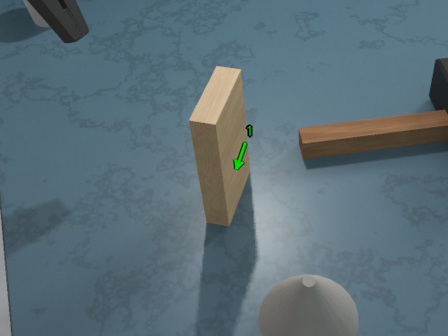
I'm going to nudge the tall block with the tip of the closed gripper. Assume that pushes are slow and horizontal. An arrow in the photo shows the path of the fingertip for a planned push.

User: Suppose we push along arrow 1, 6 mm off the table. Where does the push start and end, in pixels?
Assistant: From (245, 143) to (236, 168)

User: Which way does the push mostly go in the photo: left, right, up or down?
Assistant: down

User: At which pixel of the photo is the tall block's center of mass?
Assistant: (223, 148)

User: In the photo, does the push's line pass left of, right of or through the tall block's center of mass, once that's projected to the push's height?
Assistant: Through it

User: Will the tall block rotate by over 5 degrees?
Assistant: No
